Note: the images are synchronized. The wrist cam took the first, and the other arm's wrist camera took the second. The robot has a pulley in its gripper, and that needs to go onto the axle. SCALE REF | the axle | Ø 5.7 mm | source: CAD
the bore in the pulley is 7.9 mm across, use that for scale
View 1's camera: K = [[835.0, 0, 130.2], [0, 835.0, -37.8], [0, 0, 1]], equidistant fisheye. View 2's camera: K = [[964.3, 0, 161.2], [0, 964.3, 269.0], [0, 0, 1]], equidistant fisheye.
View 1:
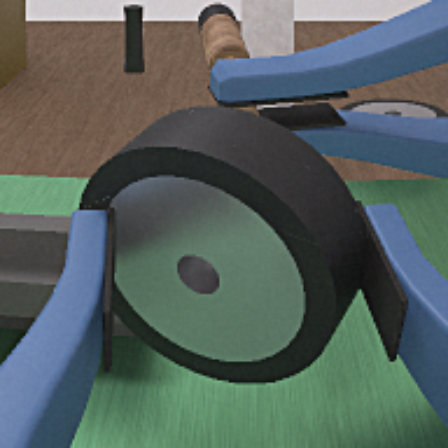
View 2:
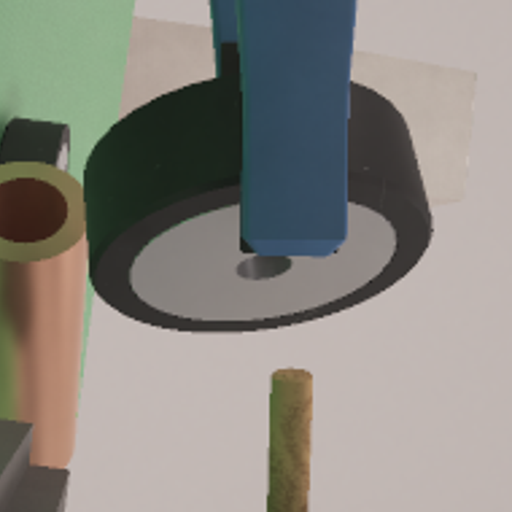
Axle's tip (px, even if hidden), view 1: (262,172)
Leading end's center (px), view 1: (240,225)
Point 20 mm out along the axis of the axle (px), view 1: (278,227)
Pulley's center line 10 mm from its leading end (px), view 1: (213,257)
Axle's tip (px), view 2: (292,371)
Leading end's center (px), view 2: (263,267)
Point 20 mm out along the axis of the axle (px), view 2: (294,222)
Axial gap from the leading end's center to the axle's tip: 13.5 mm
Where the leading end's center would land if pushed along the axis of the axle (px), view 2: (262,363)
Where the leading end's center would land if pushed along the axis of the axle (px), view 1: (232,188)
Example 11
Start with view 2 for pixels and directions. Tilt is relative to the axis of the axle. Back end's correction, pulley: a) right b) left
a
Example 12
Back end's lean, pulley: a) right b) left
b
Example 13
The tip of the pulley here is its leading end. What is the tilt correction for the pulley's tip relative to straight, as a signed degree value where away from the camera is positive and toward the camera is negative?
+32°
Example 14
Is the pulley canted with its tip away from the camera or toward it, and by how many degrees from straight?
Tip toward the camera, 32°
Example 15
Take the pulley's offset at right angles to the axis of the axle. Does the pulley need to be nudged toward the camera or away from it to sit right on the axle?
Toward it
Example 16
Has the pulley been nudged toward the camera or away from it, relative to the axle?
Away from it
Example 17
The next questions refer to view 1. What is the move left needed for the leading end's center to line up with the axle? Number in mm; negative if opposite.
-6.3
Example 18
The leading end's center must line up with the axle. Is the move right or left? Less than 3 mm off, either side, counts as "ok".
Right
